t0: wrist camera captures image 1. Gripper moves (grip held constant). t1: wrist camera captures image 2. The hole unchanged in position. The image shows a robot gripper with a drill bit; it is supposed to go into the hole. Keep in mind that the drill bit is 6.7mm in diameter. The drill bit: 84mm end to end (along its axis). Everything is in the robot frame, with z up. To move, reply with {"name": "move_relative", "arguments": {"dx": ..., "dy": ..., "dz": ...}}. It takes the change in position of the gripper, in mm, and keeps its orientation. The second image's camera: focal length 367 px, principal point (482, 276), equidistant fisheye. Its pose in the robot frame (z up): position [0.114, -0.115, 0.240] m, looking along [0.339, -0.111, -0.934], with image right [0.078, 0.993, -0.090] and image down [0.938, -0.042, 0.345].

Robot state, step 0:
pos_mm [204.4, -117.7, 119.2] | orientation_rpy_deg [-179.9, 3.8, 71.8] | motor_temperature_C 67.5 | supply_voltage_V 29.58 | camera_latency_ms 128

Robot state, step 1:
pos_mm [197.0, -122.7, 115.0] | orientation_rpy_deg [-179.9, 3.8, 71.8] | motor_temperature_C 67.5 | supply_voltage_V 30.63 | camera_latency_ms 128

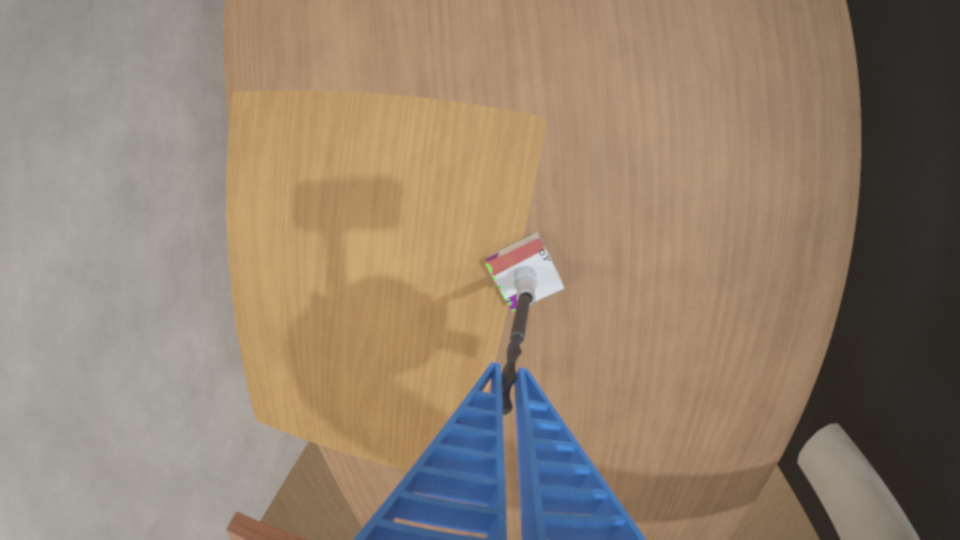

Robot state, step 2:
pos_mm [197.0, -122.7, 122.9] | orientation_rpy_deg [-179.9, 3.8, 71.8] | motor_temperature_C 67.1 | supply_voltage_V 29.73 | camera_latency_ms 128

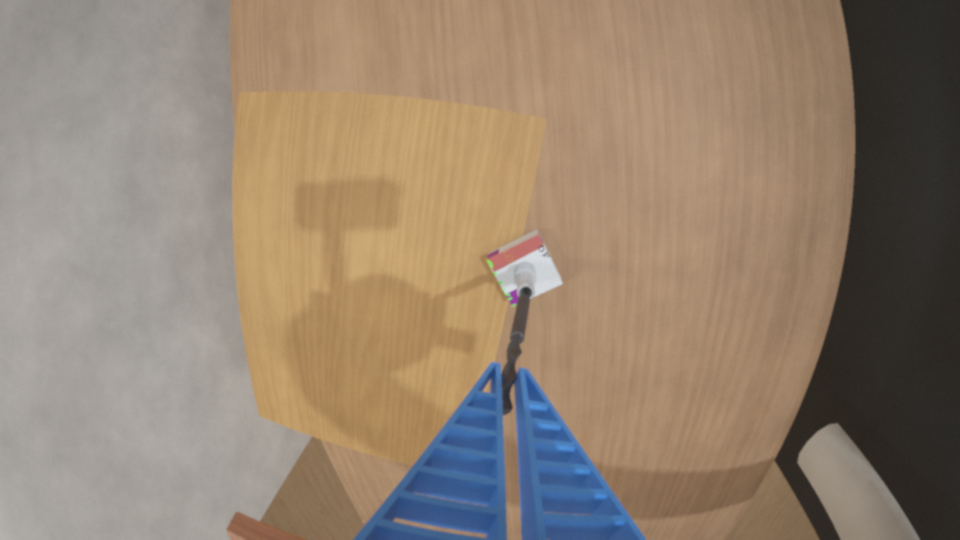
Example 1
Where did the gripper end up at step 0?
[204.4, -117.7, 119.2]
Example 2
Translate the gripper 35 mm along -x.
{"name": "move_relative", "arguments": {"dx": -35.0, "dy": 0.0, "dz": 0.0}}
